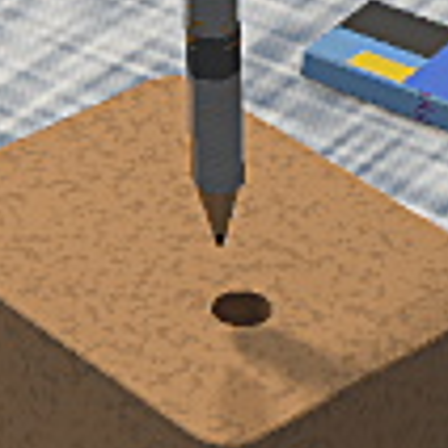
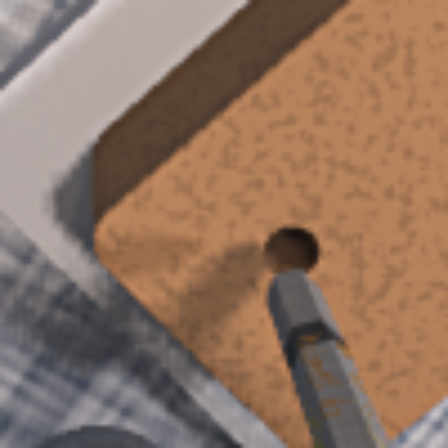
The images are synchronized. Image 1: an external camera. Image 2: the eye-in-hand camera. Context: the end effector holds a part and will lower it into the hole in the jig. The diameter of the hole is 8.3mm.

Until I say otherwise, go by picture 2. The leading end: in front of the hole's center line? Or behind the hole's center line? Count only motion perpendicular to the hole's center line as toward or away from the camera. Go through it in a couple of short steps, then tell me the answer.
Picture 2: leading end at (281, 265), hole at (291, 252)
Picture 1: leading end at (220, 245), hole at (242, 308)
Let g be the gap along the axis, d the offset away from picture 2's camera, and s the offset to the right in picture 2
s ≈ -1.9 mm
In picture 2 it looks 1.3 mm out along the axis: 0.4 g + 0.92 d + 0.01 s = 1.3
In picture 1 it looks 8.1 mm out along the axis: 0.8 g + 0.21 d + 0.56 s = 8.1
Solving: g = 12.5 mm, d = -4.0 mm
Final answer: in front

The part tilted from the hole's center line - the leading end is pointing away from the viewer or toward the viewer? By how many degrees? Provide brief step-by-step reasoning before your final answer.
If it were straight, the part would be seen about 24° from end-on
It's seen about 21° from end-on
Its tail end leans 24 - 21 = 3° toward the viewer, so its leading end points away from the viewer
Final answer: 3 deg away
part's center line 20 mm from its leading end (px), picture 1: (215, 116)
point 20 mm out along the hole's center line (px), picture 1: (246, 184)
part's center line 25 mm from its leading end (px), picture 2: (309, 338)
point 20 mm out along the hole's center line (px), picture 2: (312, 310)
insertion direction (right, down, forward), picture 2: [0.00, -0.33, 0.94]
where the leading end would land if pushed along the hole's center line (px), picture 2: (270, 231)
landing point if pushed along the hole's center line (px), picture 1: (217, 322)

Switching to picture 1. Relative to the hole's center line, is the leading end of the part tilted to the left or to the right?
right

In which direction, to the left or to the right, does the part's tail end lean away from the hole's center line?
left
